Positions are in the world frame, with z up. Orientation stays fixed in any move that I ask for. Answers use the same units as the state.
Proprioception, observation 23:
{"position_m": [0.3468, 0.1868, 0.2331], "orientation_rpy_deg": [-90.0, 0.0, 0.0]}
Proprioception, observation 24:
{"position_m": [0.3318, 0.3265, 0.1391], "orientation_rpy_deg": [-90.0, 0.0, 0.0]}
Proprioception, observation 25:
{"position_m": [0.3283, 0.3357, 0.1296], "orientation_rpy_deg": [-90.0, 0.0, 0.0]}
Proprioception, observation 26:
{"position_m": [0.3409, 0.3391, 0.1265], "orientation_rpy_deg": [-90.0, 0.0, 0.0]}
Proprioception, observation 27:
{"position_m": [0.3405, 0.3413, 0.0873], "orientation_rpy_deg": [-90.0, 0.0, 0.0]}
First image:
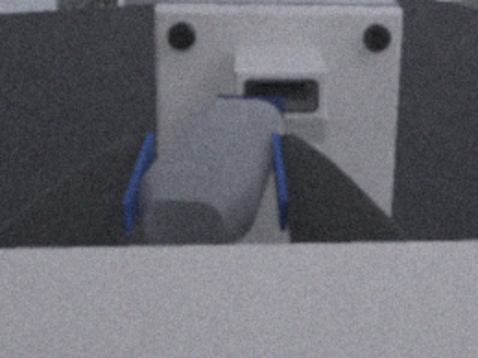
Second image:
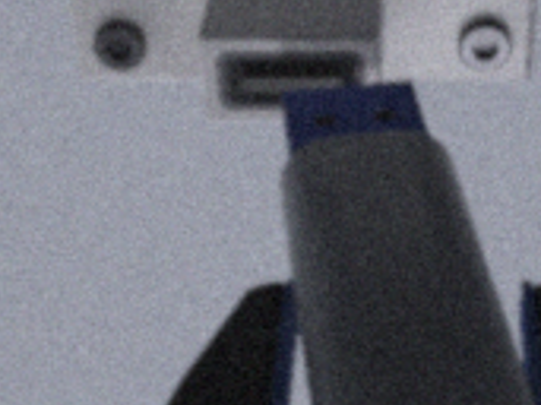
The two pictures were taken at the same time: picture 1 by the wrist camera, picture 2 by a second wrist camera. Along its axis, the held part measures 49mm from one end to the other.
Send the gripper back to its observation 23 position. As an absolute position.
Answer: [0.3468, 0.1868, 0.2331]
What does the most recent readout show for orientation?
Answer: [-90.0, 0.0, 0.0]
